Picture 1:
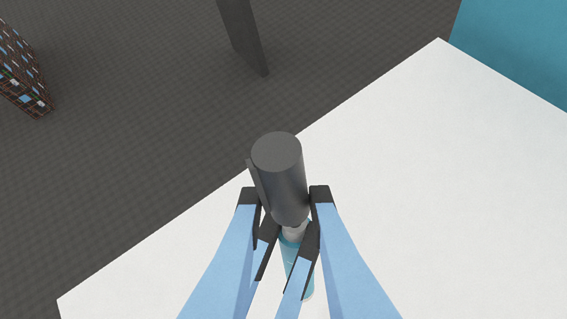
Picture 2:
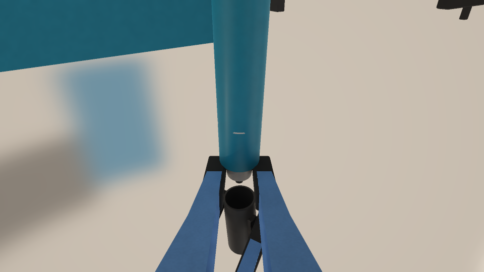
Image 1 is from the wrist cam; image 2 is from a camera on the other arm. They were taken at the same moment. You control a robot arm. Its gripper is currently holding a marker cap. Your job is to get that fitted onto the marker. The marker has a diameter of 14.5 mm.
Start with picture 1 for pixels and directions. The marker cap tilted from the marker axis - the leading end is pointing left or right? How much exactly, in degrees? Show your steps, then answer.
Leading end at (290, 208)
30 mm back along its center line: (281, 171)
If it were straight, that would be at (285, 171)
The difference has a component of 4.6 px left
At about 2.58 px/mm, that's 4.6 / 2.58 = 1.8 mm
Its rear end leans asin(1.8 / 30) = 3° that way, so its leading end points right
Final answer: 3 degrees right
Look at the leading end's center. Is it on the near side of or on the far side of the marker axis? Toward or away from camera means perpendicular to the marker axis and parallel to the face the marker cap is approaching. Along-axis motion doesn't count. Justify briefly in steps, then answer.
Picture 1: leading end at (290, 208), marker at (294, 215)
Picture 2: leading end at (239, 197), marker at (239, 180)
Let g be the gap along the axis, d the offset away from picture 1's camera, and s the offset to the right in picture 1
s ≈ -1.4 mm
In picture 1 it looks 3.2 mm out along the axis: 0.46 g + 0.89 d + 0.01 s = 3.2
In picture 2 it looks 9.3 mm out along the axis: 0.66 g - 0.65 d - 0.37 s = 9.3
Solving: g = 11.2 mm, d = -2.2 mm
Final answer: Near side
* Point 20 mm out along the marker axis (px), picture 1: (291, 194)
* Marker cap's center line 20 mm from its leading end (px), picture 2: (240, 219)
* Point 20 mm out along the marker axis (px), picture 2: (239, 203)
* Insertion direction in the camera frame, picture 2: [0.02, -0.79, -0.62]
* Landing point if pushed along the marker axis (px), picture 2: (239, 184)
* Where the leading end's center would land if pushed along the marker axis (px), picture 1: (291, 219)
